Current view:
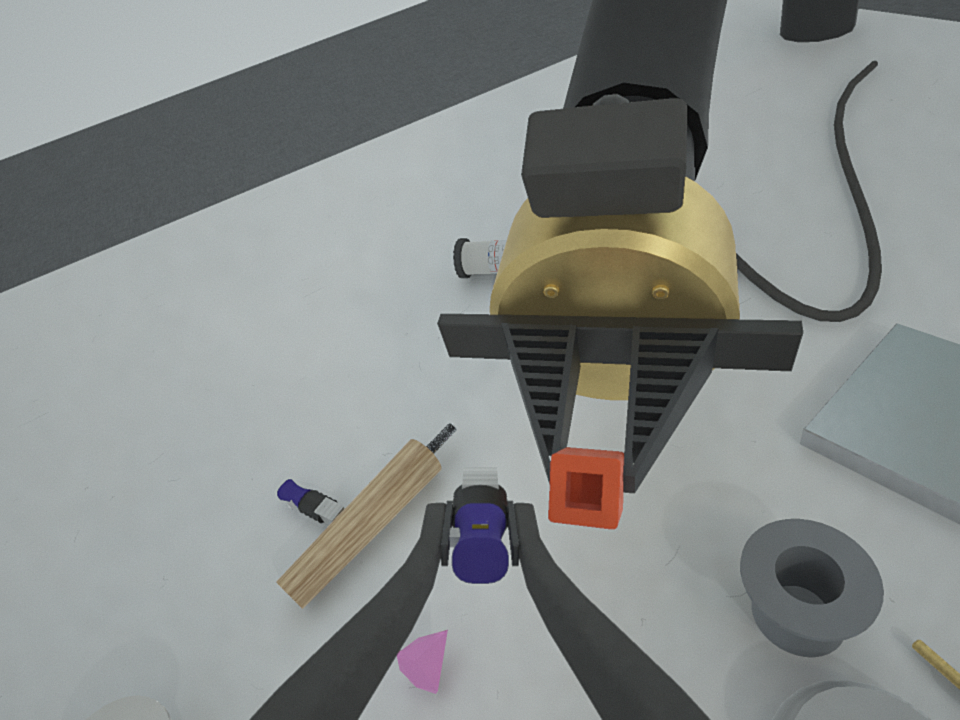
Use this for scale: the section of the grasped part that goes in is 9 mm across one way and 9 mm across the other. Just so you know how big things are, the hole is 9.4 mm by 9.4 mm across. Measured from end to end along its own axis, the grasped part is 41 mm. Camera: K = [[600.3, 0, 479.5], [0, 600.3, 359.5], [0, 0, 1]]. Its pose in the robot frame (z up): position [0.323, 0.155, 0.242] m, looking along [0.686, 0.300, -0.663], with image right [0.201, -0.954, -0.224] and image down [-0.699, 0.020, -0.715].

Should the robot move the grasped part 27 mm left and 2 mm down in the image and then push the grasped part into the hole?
Not yet. That move goes the wrong way. Swing the grasped part's rear end 16 degrees left and 14 degrees up in the image, pivoting on its tip. Shift the grasped part 27 mm right and 2 mm down in the image. Then guide it straight in.
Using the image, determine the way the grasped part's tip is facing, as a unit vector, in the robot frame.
[0.80, 0.29, -0.52]
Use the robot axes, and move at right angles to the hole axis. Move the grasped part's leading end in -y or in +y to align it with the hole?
-y
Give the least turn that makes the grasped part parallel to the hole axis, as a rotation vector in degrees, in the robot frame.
[-12, 15, -11]
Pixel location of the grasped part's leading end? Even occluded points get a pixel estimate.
(480, 482)
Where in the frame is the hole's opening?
(583, 491)
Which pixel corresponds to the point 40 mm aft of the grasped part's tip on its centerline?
(480, 557)
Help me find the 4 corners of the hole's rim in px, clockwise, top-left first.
(566, 471), (602, 474), (601, 511), (564, 507)
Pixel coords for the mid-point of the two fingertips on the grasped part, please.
(479, 509)
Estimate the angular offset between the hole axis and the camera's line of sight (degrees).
11 degrees
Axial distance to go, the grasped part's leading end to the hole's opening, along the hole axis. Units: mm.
Hard to tell when looking along the axis: about 0 to 6 mm. A side view would settle it.
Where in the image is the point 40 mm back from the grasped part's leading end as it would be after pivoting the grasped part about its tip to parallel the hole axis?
(425, 507)
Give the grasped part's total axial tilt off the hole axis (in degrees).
22 degrees
